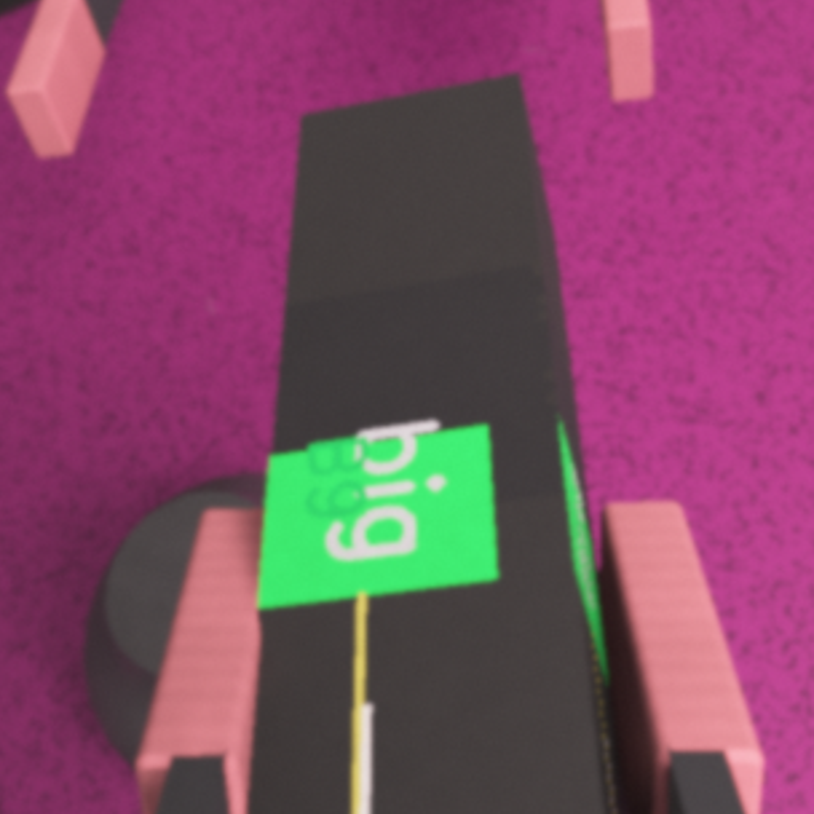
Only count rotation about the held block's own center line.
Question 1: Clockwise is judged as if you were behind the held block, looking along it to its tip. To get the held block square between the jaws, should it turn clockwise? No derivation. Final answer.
yes

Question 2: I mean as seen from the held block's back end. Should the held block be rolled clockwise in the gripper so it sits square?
yes

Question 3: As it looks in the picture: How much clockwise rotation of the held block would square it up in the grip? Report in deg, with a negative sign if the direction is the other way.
11
